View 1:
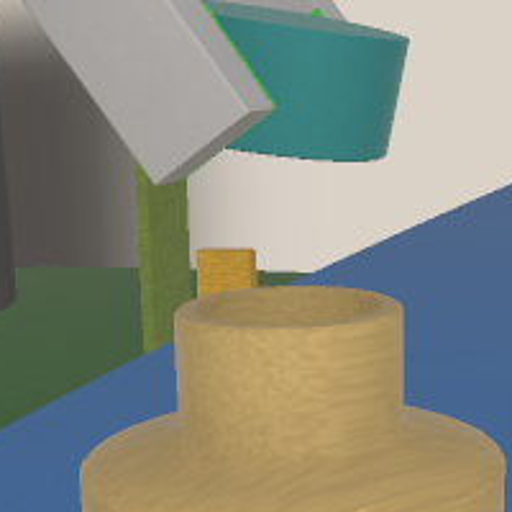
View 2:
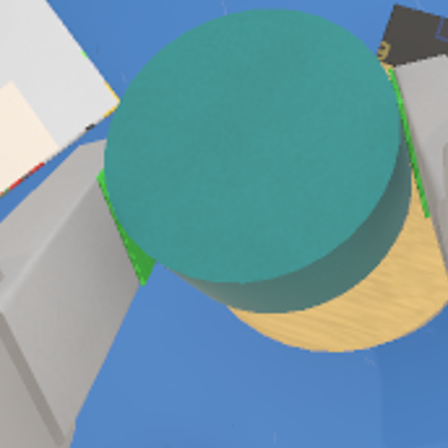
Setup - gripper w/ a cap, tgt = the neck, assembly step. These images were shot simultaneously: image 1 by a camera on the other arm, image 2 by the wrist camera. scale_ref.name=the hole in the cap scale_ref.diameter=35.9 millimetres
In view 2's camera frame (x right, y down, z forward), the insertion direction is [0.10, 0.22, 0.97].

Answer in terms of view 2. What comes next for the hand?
Swing the cap's back end 3° right and 11° toward the bottom of the picture, pivoting on its lower end. Move the cap 1.2 mm right and 6.4 mm toward the top of the picture. Then push it straight on.
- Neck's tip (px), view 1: (288, 305)
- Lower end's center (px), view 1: (253, 132)
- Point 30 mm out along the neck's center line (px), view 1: (284, 104)
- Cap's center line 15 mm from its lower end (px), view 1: (270, 34)
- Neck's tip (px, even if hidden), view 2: (317, 176)
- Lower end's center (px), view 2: (282, 185)
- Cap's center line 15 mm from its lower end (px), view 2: (255, 144)
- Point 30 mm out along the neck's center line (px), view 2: (285, 137)
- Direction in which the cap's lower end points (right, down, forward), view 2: [0.14, 0.40, 0.91]
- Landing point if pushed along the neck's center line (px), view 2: (310, 210)
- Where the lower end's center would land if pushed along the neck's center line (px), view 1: (258, 300)
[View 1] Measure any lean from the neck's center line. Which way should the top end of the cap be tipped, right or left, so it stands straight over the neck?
It should be tipped left.
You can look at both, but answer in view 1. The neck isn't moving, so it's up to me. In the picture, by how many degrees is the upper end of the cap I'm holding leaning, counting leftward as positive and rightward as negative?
-11°
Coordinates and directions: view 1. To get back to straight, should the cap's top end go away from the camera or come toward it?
Away
